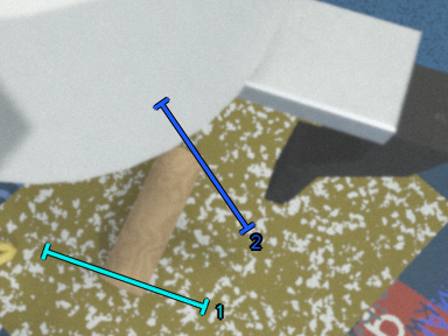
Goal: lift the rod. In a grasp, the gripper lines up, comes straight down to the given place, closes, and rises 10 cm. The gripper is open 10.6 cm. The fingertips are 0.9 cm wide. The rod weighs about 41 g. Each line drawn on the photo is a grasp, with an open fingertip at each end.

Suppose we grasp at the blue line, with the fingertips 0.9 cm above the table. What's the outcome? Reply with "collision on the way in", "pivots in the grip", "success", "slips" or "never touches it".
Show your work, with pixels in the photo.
Open fingertips: (161, 103) and (247, 228)
Way in: clear.
The fingers overlap it by 1.4 cm from their tips.
They meet a corner or a slope.
That's too steep for friction to hold.
Answer: slips
